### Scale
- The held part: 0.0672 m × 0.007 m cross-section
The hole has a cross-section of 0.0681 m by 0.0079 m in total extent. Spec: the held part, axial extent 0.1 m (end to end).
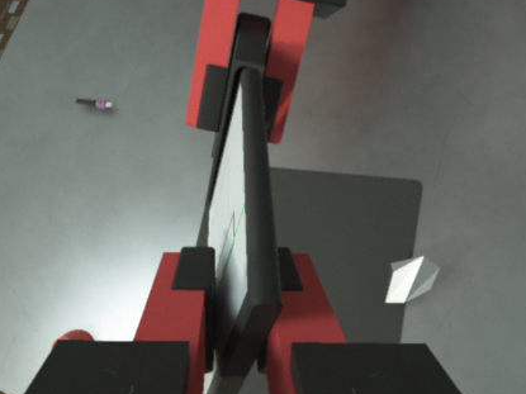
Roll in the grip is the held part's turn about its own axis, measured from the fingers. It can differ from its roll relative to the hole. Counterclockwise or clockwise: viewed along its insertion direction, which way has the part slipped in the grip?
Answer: It has slipped clockwise in the grip.

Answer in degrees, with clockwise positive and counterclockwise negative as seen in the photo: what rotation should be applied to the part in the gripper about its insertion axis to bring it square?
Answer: -11.5°

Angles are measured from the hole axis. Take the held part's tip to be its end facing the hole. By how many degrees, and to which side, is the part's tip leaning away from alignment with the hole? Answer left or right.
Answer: 4.7 degrees, left

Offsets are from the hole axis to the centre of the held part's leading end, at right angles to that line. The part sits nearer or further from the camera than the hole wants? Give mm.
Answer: Nearer, 5.9 mm.

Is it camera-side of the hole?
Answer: Yes.
